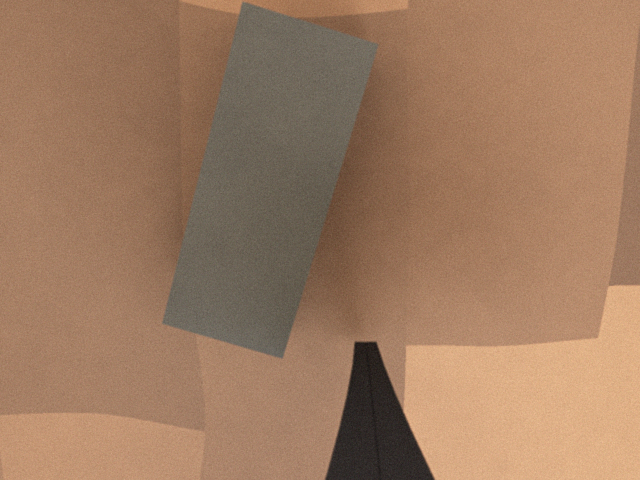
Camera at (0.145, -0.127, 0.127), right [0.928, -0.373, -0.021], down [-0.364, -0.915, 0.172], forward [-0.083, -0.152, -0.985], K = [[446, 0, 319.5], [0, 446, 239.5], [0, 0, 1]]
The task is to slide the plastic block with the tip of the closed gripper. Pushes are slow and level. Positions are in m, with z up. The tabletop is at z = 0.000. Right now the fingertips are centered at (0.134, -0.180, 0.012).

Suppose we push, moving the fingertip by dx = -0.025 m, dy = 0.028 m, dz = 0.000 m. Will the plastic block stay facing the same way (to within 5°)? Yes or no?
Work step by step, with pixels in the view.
The push goes from (363, 359) to (239, 301).
In the view, it goes mostly left.
The center of mass is at (269, 189).
The push's line passes below the center of mass.
Pushing left, below the center of mass, turns it clockwise.
Answer: No

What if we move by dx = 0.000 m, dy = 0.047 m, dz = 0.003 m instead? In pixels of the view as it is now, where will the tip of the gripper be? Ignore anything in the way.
(297, 200)

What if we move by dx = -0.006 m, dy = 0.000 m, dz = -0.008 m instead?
(342, 353)

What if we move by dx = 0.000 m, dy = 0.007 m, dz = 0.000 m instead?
(353, 335)
